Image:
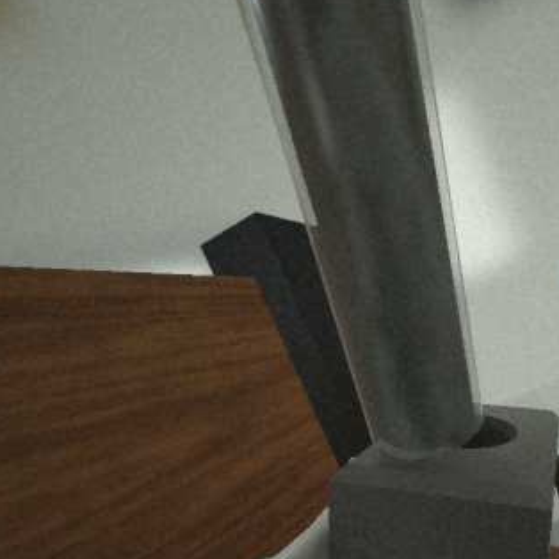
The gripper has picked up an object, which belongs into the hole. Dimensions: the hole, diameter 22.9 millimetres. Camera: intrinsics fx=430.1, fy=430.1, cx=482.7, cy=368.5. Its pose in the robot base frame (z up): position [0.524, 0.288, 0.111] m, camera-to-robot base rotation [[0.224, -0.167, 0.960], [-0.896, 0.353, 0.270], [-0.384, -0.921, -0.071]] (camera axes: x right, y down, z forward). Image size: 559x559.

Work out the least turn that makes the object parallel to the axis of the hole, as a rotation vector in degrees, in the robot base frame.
[5, 18, 9]

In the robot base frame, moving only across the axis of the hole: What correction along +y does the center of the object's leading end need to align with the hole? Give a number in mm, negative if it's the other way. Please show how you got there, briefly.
Move right ≈ 6.6 mm, along [0.29, -0.86, -0.41]
Move farther from the camera ≈ 13.3 mm, along [0.96, 0.26, 0.13]
y: 6.6 × -0.86 + 13.3 × 0.26 = -2.2 mm
Answer: -2.2

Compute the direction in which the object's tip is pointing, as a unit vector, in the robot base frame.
[0.34, 0.33, -0.88]

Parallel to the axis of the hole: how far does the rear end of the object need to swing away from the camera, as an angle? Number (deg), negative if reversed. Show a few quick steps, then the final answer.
If it were straight, the object would be seen about 72° from end-on
It's seen about 55° from end-on
Its rear end leans 72 - 55 = 17° closer to the camera, so its tip points farther from the camera
Answer: 17

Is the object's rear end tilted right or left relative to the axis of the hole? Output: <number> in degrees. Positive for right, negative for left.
-11

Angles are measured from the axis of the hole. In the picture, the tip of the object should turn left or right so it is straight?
left

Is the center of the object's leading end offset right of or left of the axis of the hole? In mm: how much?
6.6 mm left

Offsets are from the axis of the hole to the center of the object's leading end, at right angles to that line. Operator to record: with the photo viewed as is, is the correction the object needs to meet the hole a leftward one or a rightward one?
Rightward

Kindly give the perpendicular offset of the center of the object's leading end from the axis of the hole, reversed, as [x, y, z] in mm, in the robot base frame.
[14.6, -2.2, -1.1]

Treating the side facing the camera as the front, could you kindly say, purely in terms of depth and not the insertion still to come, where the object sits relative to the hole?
In front of it
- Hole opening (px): (463, 428)
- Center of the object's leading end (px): (428, 426)
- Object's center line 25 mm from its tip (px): (398, 291)
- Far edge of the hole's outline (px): (462, 413)
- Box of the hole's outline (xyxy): [408, 413, 518, 448]
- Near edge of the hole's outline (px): (465, 448)
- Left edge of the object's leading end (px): (379, 433)
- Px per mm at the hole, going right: 4.8
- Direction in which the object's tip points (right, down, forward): [0.12, 0.87, 0.47]
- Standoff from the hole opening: 4.7 mm
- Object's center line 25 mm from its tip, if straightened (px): (431, 282)
